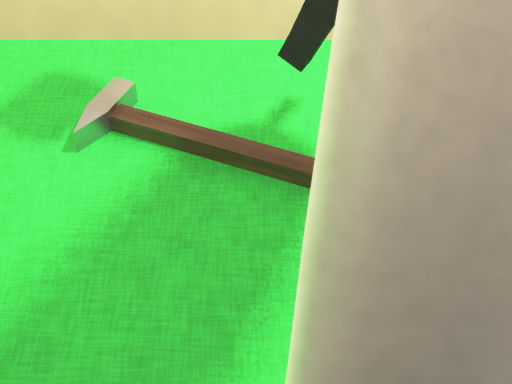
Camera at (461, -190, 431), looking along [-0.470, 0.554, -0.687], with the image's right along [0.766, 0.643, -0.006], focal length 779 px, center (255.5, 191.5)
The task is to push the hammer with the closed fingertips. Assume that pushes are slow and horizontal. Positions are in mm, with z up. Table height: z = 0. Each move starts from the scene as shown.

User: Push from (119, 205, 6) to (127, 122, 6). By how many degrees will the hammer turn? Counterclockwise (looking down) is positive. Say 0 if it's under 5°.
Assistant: -36

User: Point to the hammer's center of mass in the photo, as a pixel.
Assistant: (128, 116)

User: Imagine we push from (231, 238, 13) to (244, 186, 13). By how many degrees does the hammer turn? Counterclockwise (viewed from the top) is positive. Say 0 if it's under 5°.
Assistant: -11

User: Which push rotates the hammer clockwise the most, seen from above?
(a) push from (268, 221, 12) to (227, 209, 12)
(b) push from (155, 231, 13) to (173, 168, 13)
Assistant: (b)
